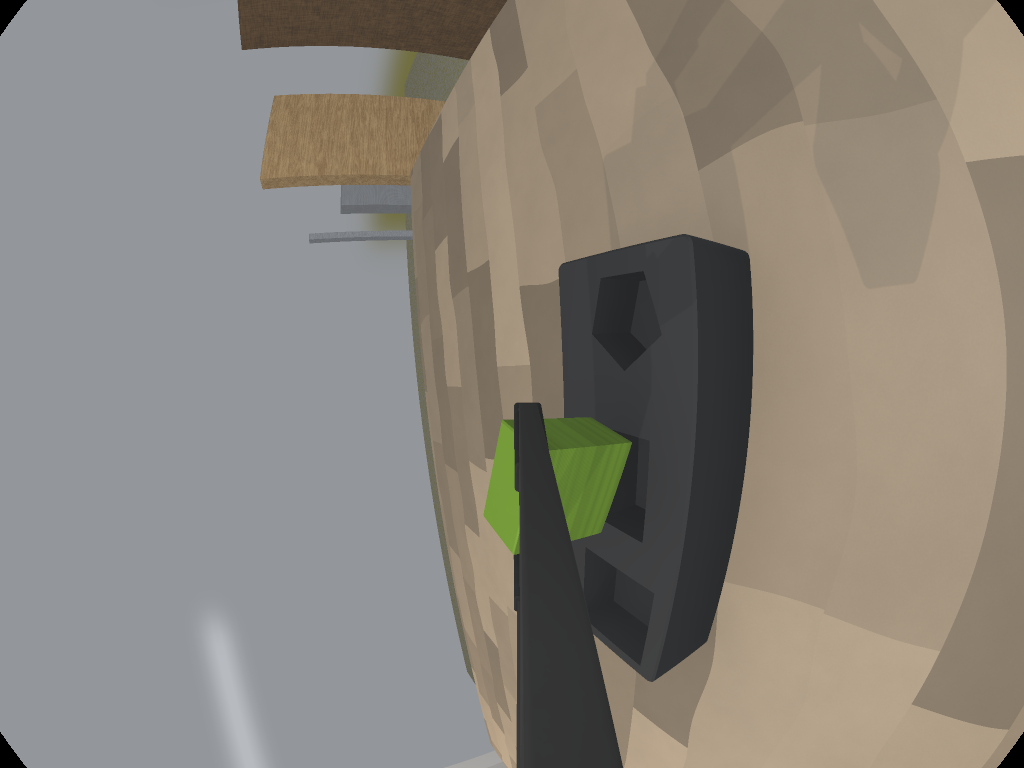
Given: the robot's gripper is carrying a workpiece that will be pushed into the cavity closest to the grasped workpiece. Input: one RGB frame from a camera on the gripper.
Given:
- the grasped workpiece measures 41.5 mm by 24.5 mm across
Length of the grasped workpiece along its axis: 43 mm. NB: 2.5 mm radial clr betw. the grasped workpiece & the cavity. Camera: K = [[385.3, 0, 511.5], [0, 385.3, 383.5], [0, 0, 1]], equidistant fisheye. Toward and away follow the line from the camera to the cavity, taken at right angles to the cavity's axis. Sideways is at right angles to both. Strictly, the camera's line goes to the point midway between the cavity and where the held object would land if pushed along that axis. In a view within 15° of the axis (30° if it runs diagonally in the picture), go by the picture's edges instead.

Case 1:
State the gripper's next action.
Tilt the workpiece's rear end 6° down in the image and 7° farther from the camera, pivoting on its leading end. Roll it 13° counterclockwise, as seen from its rear end. Shift the workpiece 7.1 mm down in the image and 3.4 mm farther from the camera. Then push it straight in.
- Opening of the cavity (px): (622, 484)
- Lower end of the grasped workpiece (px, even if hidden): (597, 475)
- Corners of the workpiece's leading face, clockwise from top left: (592, 419), (631, 443), (601, 530), (568, 501)
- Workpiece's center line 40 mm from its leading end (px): (514, 487)
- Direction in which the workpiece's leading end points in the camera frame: [0.86, 0.03, 0.51]
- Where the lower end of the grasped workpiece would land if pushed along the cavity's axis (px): (622, 467)
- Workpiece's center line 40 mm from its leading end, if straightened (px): (510, 500)
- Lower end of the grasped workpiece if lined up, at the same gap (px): (597, 492)
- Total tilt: 9°
